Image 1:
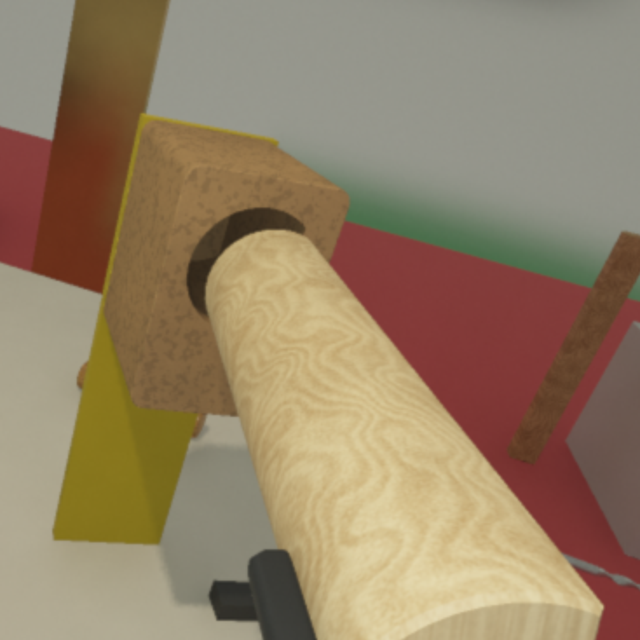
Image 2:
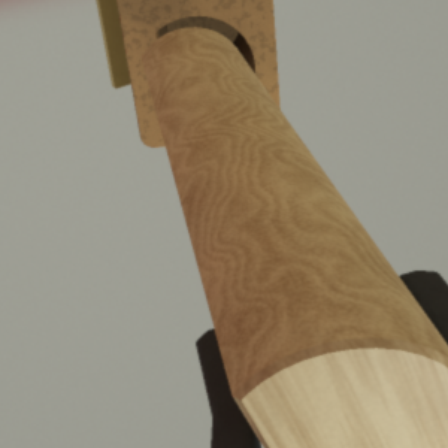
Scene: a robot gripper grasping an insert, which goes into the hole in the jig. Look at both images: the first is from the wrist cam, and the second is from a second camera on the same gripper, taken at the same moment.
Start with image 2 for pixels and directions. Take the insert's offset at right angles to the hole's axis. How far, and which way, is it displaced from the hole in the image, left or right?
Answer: 3 mm left
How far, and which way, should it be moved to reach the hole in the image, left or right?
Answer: 3 mm right
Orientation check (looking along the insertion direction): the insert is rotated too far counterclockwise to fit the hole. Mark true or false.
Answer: True
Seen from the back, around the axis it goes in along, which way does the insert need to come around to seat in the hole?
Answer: Clockwise
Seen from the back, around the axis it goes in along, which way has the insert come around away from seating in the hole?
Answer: Counterclockwise
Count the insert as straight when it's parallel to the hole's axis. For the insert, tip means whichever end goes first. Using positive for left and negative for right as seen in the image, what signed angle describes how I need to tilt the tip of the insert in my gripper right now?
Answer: -9°
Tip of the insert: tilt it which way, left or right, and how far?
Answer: 9° to the right
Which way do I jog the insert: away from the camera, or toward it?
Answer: away
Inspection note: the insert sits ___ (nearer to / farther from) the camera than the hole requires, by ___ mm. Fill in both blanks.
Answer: Nearer to, 1 mm
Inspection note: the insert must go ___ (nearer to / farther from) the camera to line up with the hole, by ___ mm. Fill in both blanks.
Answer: Farther from, 1 mm
